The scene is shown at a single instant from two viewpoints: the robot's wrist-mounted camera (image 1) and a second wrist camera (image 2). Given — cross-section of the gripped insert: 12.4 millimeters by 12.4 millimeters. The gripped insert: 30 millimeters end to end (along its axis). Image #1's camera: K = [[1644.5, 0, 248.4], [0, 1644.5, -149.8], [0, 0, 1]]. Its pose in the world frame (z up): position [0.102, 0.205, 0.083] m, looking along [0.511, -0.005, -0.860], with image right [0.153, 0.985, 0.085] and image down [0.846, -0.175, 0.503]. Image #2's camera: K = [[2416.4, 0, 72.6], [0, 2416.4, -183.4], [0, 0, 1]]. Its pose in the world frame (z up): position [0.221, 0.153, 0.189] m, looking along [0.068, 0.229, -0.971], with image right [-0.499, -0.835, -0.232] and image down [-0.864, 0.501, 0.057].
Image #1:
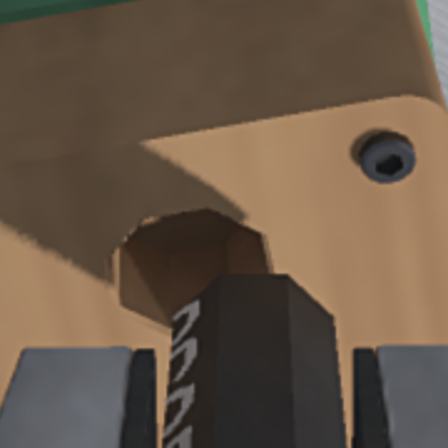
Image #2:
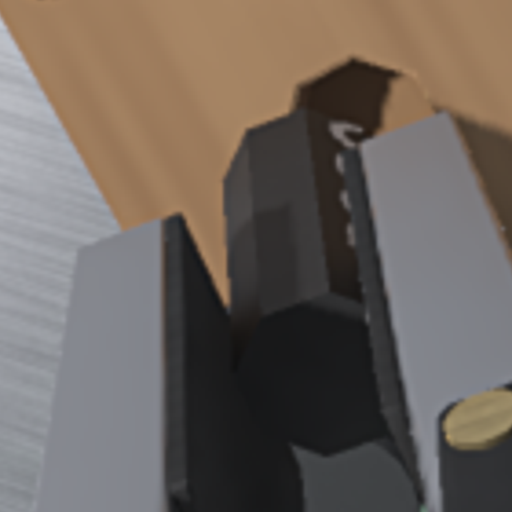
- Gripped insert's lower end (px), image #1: (254,347)
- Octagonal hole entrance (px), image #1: (190,274)
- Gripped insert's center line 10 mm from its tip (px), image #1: (254,418)
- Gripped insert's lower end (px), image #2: (303,181)
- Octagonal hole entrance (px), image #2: (363,138)
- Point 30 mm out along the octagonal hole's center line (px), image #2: (316,214)
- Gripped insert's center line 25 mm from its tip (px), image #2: (323,339)
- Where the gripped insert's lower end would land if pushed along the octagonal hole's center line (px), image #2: (317,160)
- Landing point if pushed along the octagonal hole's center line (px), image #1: (244,266)
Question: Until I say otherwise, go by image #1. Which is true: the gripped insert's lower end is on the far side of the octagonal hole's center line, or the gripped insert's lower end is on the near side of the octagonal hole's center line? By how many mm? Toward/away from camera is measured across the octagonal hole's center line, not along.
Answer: Near side, 0.2 mm
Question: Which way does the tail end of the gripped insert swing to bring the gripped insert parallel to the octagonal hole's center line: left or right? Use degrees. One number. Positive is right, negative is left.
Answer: 4
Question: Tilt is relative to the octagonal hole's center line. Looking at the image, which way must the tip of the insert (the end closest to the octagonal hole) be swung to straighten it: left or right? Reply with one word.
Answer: left
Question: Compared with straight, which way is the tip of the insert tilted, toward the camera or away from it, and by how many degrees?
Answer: Away from the camera, 19°
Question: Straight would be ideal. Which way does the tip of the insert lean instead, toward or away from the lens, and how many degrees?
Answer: Away from the lens, 19°
